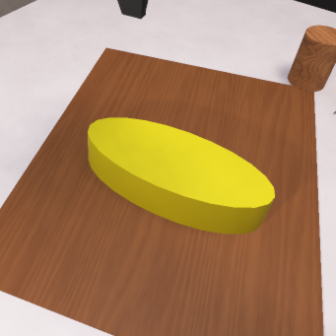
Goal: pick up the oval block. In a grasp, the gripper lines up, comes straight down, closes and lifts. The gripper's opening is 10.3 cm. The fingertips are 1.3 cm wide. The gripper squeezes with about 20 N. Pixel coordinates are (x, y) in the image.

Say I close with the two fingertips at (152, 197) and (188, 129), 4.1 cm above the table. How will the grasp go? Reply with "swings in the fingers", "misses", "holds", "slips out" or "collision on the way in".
holds
